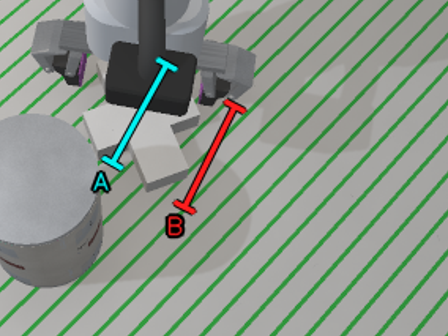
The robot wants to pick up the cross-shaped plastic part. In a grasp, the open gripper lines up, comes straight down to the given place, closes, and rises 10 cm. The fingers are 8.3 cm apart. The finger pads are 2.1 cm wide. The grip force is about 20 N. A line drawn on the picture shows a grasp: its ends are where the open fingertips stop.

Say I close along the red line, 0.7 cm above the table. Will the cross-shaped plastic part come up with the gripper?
No.
